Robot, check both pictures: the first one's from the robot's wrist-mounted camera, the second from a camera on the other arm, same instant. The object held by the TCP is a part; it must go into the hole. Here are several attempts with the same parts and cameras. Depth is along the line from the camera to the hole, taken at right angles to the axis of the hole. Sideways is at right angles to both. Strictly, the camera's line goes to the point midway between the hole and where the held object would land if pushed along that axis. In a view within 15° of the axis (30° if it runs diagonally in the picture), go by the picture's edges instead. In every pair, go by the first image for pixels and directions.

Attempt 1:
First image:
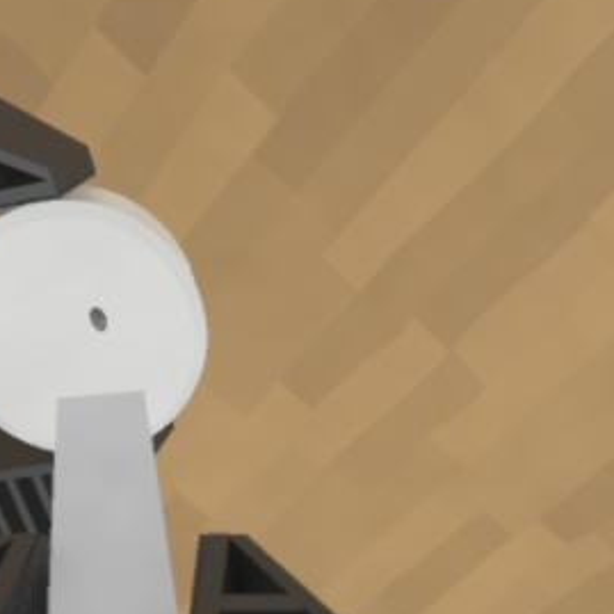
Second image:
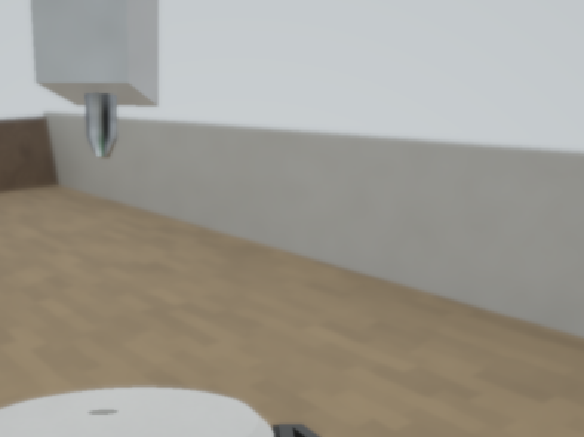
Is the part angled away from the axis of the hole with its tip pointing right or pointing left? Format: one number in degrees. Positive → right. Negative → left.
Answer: -1.2
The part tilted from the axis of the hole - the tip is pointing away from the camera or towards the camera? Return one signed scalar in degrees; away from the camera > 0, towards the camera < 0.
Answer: -2.9
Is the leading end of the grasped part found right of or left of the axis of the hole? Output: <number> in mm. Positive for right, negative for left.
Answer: 1
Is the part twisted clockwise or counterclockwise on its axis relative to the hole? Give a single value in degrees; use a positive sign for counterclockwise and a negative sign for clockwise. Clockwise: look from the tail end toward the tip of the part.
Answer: -11.8

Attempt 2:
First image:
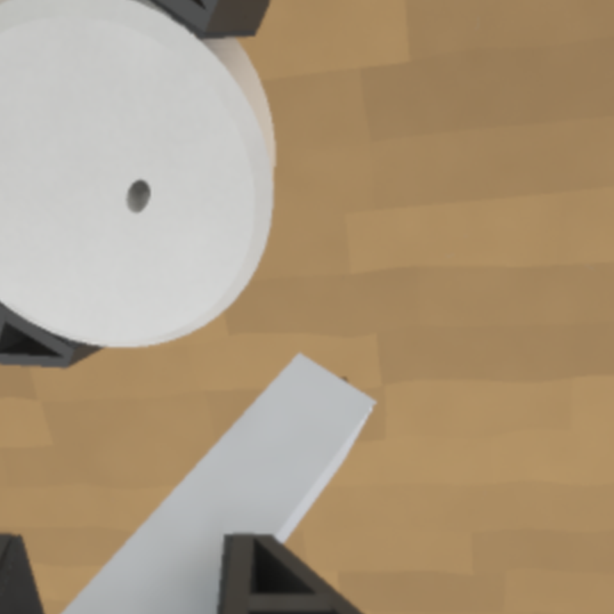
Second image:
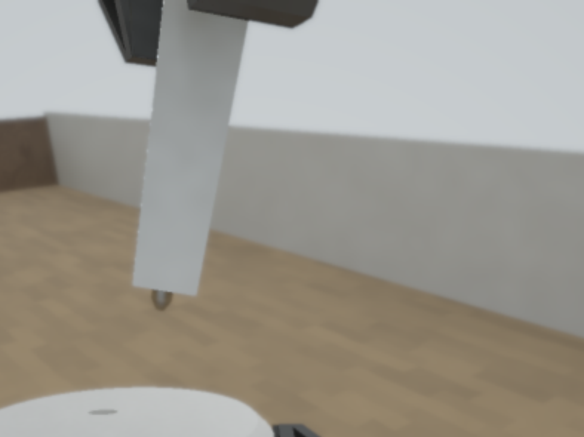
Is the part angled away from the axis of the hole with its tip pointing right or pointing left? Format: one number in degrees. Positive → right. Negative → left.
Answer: 25.7
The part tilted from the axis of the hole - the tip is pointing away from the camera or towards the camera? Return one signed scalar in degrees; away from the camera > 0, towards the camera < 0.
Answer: -5.0
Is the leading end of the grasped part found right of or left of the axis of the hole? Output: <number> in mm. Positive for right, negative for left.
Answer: 26
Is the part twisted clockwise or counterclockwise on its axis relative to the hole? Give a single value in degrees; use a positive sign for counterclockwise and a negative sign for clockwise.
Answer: 5.8

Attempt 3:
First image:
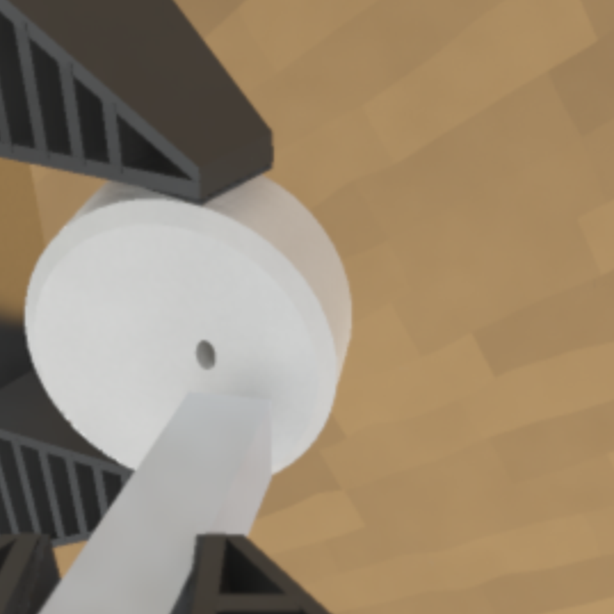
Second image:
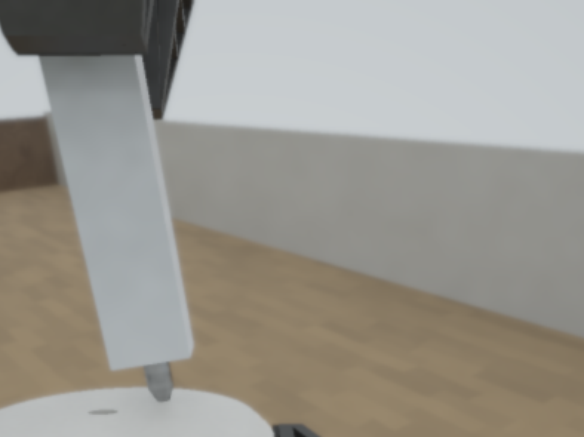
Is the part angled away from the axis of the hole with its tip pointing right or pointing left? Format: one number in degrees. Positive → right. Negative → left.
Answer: 3.4
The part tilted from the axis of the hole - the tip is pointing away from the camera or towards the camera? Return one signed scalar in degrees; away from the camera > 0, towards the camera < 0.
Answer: 7.4
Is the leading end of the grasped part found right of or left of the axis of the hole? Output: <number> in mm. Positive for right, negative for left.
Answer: 7
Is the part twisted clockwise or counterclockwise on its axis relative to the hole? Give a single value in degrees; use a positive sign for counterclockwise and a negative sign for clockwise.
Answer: 0.0
